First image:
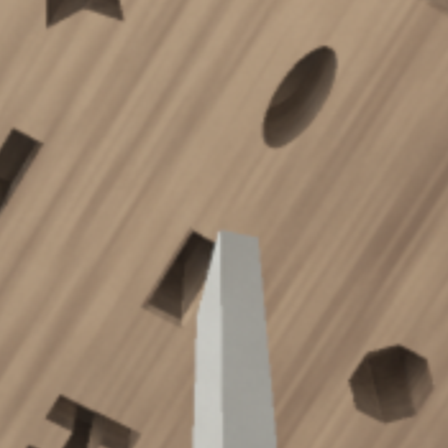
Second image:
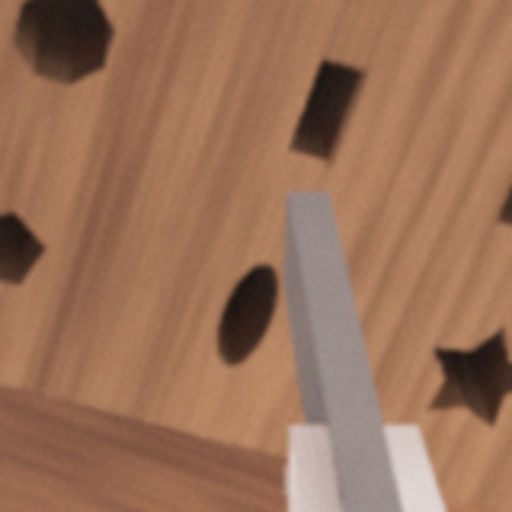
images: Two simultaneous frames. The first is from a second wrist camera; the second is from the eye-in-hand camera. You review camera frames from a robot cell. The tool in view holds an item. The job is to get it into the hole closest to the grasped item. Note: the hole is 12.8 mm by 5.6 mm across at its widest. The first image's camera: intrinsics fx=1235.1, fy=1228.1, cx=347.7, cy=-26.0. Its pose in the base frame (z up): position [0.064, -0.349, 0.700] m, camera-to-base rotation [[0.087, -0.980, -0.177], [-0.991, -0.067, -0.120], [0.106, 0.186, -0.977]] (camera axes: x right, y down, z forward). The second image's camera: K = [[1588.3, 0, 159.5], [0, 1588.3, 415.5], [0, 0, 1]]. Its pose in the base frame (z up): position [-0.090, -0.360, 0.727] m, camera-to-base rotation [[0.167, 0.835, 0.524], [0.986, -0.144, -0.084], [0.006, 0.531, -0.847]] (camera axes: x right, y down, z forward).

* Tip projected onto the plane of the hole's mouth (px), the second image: (294, 178)
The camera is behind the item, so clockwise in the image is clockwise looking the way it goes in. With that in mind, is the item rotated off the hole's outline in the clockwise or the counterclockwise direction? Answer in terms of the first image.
It's rotated off in the counterclockwise direction.
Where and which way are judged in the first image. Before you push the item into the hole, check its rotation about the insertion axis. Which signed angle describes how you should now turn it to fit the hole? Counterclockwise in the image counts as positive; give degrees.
-16.9°
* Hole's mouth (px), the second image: (324, 113)
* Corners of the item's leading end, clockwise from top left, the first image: (219, 228), (258, 236), (235, 323), (197, 315)
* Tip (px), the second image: (305, 236)
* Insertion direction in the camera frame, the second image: [-0.01, -0.53, 0.85]
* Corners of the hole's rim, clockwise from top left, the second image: (321, 60), (363, 73), (328, 163), (287, 151)
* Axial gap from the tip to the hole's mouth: 18 mm
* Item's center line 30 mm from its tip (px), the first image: (230, 397)
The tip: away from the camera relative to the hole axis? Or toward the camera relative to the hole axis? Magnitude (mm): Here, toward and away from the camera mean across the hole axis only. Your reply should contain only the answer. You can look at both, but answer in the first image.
Toward, 8 mm
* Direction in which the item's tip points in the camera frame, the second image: [-0.01, -0.53, 0.85]
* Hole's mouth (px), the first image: (186, 277)
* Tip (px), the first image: (227, 276)
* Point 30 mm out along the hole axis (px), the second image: (349, 211)
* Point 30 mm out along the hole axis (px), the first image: (181, 384)
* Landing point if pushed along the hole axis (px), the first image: (226, 224)
